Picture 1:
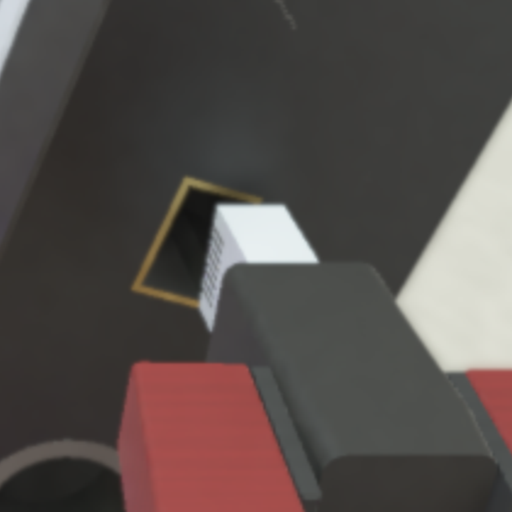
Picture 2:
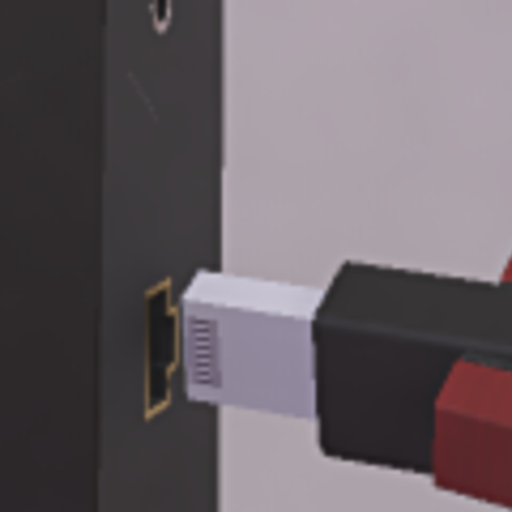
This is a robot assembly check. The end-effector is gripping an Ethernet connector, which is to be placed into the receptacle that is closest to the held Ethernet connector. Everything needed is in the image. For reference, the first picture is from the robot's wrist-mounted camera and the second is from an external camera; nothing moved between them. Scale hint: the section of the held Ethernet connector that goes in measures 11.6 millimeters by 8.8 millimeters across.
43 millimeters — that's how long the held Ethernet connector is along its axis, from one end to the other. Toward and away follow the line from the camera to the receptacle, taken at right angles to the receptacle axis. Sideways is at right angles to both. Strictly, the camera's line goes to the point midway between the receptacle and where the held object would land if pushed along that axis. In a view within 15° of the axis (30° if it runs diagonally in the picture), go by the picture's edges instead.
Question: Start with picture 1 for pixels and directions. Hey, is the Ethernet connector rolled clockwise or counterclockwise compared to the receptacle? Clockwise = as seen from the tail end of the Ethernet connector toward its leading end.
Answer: counterclockwise

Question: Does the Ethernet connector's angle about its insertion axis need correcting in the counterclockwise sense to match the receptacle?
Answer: No.

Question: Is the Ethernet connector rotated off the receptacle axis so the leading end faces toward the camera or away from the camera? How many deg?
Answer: 0.7° toward
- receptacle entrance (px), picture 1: (195, 244)
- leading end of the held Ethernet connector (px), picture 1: (240, 256)
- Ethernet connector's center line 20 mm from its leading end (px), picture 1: (299, 367)
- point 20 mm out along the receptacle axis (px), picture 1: (248, 350)
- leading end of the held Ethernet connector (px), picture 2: (192, 333)
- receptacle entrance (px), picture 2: (157, 348)
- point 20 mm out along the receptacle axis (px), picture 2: (343, 378)
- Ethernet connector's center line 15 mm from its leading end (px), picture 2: (331, 356)
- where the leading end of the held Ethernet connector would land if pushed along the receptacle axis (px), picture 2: (168, 330)
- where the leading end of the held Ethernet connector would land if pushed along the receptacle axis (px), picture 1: (233, 243)
